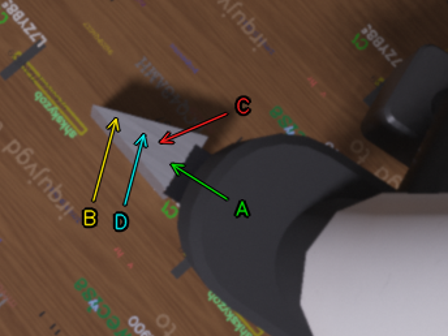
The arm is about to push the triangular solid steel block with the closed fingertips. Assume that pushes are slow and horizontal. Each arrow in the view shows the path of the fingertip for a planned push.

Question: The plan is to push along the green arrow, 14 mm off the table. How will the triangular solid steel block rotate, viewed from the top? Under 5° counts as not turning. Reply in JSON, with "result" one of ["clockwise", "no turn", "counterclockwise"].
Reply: {"result": "no turn"}
